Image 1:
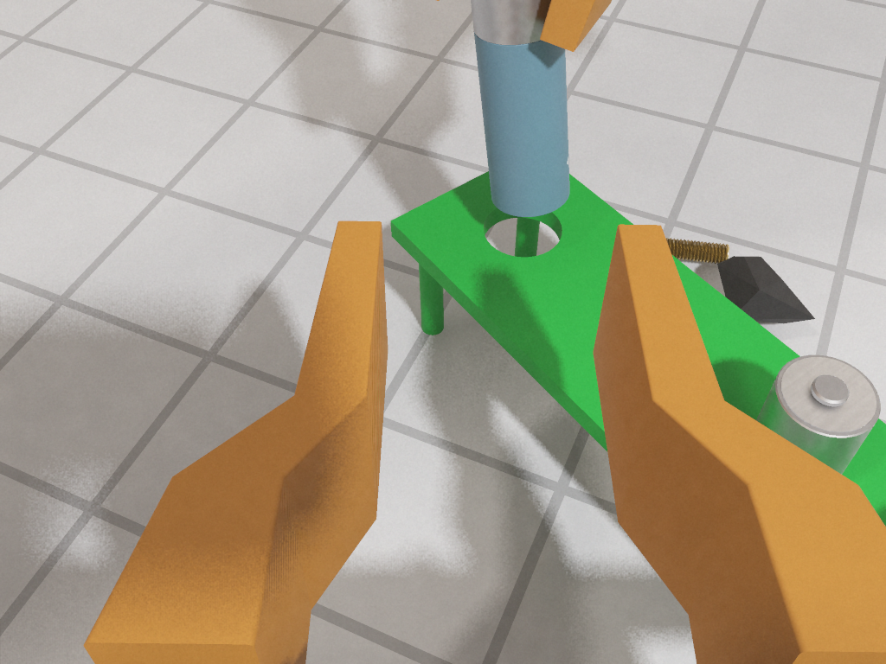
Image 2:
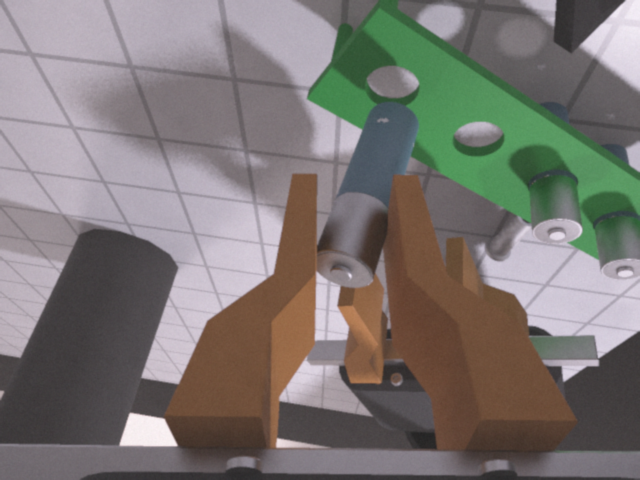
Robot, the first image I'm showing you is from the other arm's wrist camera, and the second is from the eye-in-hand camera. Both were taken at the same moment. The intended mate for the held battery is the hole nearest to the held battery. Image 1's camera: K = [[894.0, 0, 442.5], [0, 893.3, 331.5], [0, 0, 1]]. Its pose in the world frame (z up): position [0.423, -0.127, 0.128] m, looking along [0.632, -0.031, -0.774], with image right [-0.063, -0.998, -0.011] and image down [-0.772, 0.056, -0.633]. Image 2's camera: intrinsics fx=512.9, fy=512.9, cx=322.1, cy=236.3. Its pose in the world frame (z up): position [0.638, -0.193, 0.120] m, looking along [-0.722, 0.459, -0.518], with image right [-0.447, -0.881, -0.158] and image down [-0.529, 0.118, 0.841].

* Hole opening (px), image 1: (522, 228)
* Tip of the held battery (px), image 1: (530, 194)
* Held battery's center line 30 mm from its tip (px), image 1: (519, 41)
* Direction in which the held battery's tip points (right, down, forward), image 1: [0.12, 0.71, 0.69]
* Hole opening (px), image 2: (391, 88)
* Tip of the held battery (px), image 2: (393, 122)
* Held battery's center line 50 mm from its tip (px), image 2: (341, 270)
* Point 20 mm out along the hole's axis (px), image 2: (385, 140)
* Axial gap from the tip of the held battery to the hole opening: 11.0 mm
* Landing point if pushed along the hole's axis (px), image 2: (396, 94)
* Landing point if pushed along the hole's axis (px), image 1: (526, 237)

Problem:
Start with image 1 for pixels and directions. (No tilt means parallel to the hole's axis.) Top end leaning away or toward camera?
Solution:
away

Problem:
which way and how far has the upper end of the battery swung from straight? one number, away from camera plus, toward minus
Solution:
+6°

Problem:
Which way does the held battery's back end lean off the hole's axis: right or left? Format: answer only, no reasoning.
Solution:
Left

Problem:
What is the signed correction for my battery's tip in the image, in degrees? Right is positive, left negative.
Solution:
-7°

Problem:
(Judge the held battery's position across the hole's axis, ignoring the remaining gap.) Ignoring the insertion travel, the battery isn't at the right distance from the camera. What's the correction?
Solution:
Move it farther from the camera.

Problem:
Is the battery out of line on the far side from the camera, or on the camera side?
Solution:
On the camera side, 2.4 mm.
